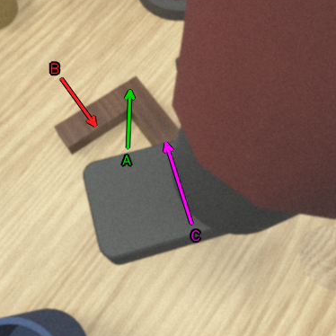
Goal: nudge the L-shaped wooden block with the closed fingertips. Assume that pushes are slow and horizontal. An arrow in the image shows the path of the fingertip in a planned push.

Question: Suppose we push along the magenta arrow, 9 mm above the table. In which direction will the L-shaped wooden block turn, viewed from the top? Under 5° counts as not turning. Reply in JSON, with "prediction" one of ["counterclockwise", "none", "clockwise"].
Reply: {"prediction": "counterclockwise"}
